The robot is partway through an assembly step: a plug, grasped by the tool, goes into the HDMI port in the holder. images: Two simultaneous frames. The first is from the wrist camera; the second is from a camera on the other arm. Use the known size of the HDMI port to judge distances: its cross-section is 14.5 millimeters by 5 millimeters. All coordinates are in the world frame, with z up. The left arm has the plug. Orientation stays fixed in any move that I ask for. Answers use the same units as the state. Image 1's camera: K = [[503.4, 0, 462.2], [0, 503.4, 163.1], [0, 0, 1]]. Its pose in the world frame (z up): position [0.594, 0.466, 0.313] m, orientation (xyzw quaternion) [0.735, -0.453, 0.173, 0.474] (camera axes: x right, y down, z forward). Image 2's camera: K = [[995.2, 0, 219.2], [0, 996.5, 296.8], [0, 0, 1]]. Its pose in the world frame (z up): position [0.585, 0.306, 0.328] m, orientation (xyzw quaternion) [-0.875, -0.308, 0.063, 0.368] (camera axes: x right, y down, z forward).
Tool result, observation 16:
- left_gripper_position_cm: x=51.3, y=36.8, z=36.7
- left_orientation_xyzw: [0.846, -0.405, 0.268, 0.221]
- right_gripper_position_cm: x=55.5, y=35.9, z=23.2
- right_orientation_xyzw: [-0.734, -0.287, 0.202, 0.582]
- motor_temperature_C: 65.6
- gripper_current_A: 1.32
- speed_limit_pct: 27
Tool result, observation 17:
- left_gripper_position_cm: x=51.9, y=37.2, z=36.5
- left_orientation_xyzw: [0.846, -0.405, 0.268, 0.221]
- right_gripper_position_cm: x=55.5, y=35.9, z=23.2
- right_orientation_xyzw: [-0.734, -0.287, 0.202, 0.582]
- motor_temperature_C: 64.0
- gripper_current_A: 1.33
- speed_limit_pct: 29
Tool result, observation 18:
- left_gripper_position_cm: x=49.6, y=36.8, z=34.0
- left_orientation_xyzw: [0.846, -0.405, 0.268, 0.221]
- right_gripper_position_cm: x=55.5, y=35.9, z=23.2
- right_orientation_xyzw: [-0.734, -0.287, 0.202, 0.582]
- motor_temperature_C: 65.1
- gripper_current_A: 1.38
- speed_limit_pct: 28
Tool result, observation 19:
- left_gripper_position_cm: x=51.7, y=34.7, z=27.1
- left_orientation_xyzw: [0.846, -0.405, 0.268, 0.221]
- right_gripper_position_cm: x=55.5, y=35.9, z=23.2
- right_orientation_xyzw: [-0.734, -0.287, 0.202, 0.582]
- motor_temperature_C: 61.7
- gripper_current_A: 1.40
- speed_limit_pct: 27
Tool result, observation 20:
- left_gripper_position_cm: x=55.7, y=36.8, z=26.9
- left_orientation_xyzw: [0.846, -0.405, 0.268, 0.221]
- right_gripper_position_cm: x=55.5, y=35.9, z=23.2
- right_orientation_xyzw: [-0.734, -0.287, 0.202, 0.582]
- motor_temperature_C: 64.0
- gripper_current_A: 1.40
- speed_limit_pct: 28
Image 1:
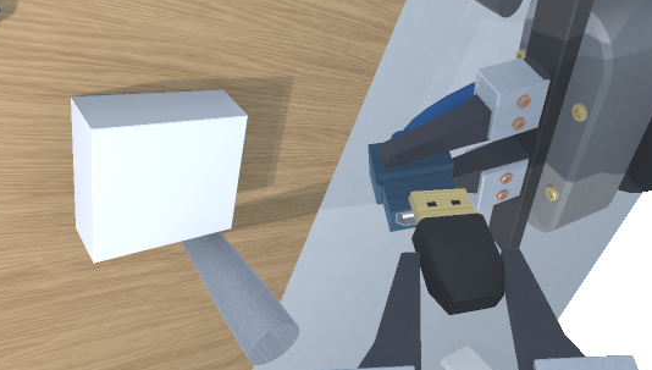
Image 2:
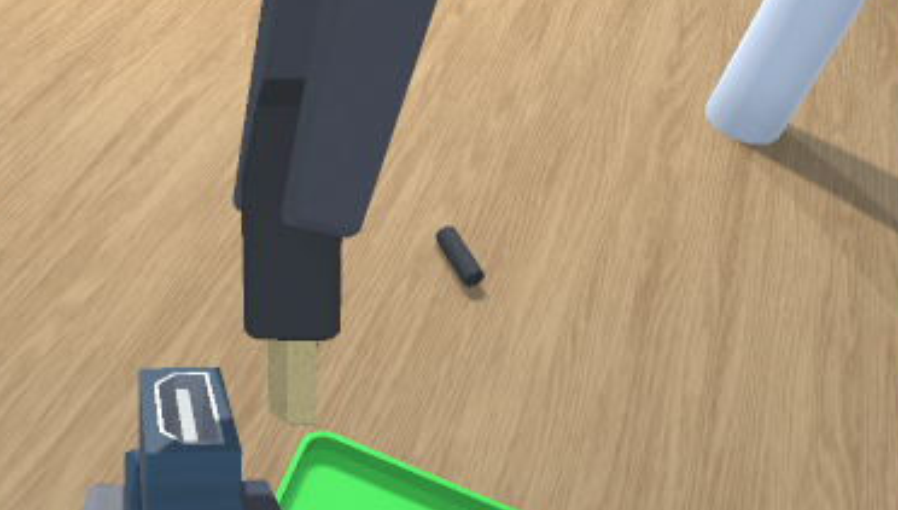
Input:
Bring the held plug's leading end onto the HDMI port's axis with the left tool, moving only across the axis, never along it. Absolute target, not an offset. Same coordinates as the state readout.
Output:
x=54.8, y=36.2, z=26.8
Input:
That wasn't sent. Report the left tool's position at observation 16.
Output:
x=51.3, y=36.8, z=36.7
